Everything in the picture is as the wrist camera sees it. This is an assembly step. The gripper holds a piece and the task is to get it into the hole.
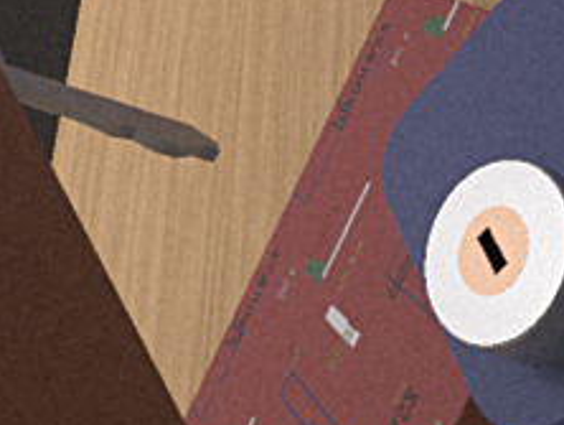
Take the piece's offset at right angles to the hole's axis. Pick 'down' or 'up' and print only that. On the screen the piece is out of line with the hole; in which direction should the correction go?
up
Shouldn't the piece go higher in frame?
Yes
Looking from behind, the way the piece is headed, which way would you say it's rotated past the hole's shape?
Counterclockwise.
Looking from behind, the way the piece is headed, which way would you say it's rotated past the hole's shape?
Counterclockwise.
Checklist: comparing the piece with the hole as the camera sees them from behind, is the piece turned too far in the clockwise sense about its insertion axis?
No
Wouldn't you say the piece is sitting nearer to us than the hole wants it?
Yes
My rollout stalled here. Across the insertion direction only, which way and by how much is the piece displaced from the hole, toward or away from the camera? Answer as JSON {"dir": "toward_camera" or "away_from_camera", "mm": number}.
{"dir": "toward_camera", "mm": 2}
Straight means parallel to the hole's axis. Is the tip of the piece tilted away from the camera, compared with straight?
Yes
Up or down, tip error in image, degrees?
Up 2°
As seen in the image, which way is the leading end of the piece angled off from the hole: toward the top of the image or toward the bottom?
top
